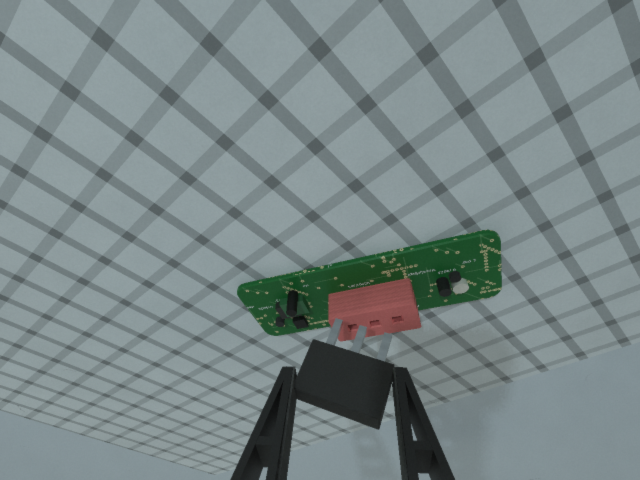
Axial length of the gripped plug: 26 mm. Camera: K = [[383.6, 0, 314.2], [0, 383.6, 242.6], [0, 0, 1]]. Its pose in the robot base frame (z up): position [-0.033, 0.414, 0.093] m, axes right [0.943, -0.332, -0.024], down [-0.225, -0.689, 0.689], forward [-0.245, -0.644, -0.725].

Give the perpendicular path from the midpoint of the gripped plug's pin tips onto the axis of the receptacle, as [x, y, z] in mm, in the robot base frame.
[1.8, -12.0, 0.0]
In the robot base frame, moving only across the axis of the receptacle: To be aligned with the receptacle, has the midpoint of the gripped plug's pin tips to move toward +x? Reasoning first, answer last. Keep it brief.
Move to the right ≈ 4.0 mm, along [0.98, -0.19, 0.00]
Move further from the camera ≈ 11.5 mm, along [-0.19, -0.98, 0.00]
x: 4.0 × 0.98 + 11.5 × -0.19 = 1.7 mm
=> Yes
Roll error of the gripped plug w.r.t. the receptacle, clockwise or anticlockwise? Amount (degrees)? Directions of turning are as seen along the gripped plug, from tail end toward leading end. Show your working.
Across its leading end, its midline runs from x=336, y=319 to x=392, y=336
Matched to the receptacle, that would run from x=337, y=323 to x=391, y=332
So it's rolled about 14° clockwise
=> 14° clockwise
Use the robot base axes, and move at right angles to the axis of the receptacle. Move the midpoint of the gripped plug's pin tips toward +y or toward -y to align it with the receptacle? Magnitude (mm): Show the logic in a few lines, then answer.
Move to the right ≈ 4.0 mm, along [0.98, -0.19, 0.00]
Move further from the camera ≈ 11.5 mm, along [-0.19, -0.98, 0.00]
y: 4.0 × -0.19 + 11.5 × -0.98 = -12.0 mm
=> 12.0 mm -y
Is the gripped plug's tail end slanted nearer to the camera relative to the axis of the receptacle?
No
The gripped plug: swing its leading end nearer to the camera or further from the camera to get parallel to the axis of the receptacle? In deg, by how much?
4° further
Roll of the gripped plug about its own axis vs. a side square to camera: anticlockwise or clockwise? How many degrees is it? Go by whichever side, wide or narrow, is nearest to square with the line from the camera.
10° anticlockwise
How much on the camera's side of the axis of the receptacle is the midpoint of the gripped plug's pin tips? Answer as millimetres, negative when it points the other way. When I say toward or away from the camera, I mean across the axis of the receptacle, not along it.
11.5
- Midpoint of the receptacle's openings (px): x=375, y=324
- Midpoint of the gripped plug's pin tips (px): x=363, y=327
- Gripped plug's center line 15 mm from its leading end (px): x=348, y=371
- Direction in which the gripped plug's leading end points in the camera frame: [0.37, -0.72, 0.59]
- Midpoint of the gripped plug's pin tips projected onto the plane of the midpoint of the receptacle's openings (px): x=361, y=305
